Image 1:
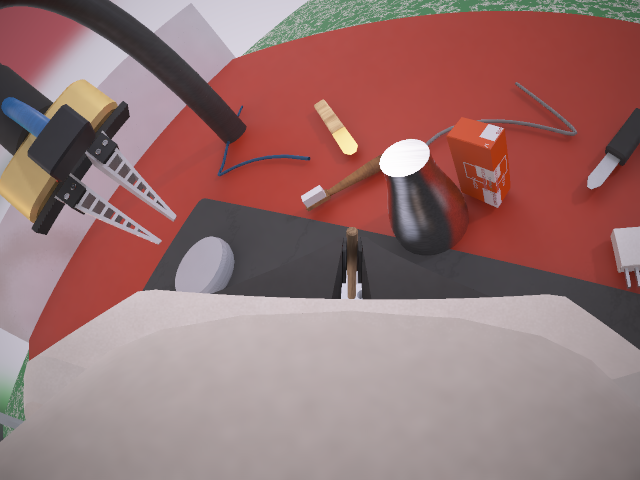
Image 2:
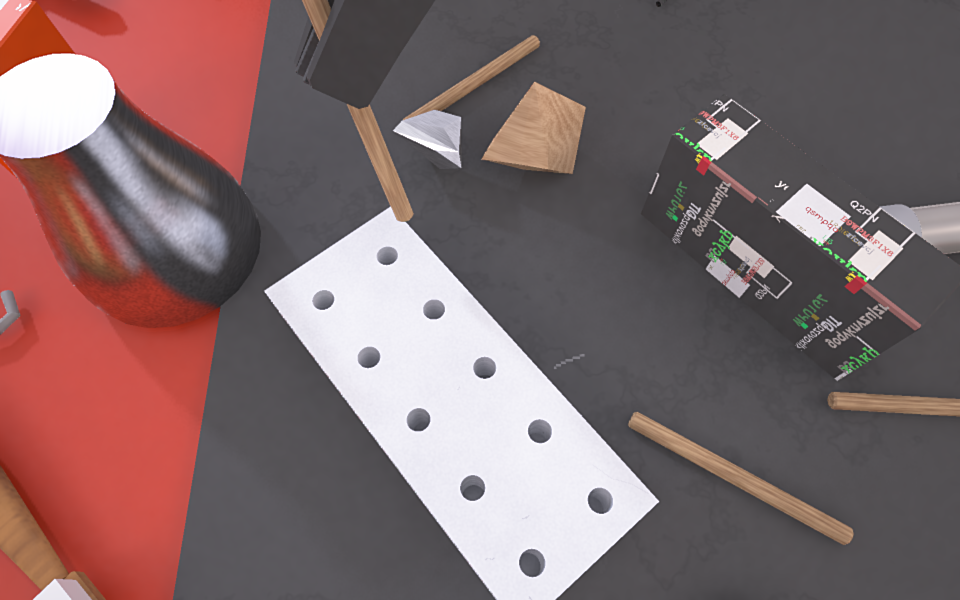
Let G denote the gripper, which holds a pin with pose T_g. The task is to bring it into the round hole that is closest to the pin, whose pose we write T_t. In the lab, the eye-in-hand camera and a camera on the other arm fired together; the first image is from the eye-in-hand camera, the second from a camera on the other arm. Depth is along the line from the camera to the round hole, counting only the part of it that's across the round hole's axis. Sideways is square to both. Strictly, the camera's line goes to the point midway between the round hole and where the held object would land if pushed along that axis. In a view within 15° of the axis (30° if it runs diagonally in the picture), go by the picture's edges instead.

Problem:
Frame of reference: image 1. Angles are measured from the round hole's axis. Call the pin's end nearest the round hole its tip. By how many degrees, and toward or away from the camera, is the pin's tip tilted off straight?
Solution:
15 degrees, away from the camera.
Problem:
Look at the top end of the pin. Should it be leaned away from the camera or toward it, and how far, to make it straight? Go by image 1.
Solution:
Away from the camera, 15 degrees
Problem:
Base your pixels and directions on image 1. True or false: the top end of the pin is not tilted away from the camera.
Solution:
True
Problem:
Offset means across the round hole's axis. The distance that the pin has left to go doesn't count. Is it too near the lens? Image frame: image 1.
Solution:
Yes
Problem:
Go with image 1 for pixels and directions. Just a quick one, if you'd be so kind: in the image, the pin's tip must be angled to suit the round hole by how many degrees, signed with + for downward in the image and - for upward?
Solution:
-20°
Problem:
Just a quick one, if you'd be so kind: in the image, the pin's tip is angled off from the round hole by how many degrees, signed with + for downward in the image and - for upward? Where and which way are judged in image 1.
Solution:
+20°
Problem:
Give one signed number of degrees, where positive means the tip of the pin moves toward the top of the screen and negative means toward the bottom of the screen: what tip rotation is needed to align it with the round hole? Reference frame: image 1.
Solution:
20
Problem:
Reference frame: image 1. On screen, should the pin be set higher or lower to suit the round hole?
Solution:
higher
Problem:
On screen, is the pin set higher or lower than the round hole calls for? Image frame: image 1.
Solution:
lower
